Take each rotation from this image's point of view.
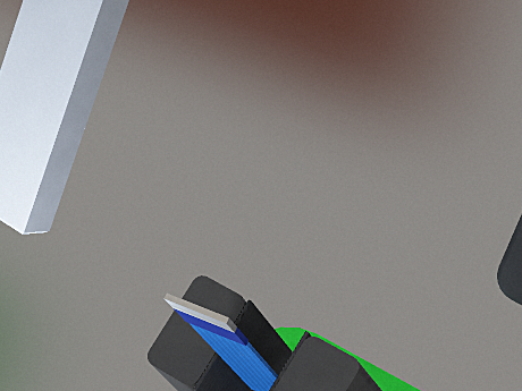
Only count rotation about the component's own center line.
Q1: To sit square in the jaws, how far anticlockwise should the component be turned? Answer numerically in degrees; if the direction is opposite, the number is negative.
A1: -7

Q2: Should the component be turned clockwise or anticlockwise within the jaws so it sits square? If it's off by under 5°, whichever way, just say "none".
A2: Clockwise
